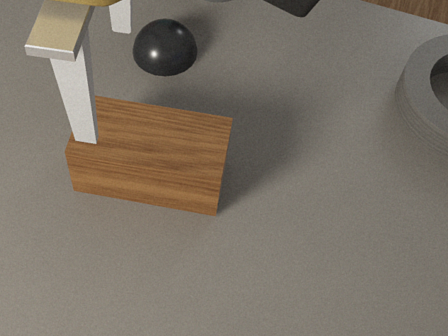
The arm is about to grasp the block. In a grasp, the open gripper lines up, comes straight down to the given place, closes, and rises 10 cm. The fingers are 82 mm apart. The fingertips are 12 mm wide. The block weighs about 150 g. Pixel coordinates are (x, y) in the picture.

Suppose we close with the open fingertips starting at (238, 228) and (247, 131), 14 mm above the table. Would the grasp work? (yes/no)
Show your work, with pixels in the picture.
Way in: clear.
Between the pads: nothing. They close 7 mm to the side of it.
Answer: no
